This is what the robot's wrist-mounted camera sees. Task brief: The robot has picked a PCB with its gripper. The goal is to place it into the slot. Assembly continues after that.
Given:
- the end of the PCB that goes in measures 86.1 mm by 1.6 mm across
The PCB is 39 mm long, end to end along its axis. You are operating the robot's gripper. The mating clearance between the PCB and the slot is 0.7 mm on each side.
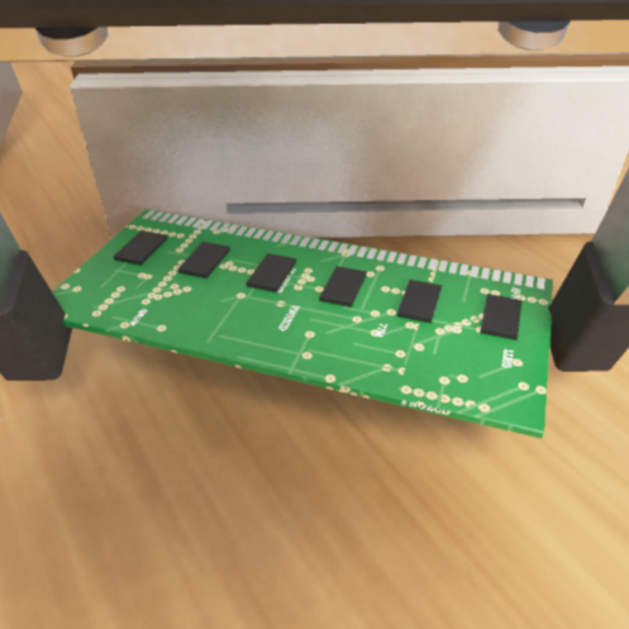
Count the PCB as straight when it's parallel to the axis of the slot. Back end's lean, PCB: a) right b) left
b

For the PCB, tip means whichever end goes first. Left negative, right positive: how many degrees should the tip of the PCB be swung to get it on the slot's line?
-19°

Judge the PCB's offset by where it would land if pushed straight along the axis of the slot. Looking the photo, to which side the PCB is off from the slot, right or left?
Left

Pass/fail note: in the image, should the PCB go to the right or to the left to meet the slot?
To the right

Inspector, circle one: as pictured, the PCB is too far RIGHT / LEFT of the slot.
Left

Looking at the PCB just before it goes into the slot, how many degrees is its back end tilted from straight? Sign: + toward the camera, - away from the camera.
+6°

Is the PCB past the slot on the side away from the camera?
No

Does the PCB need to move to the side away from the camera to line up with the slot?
Yes

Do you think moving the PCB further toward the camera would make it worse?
Yes
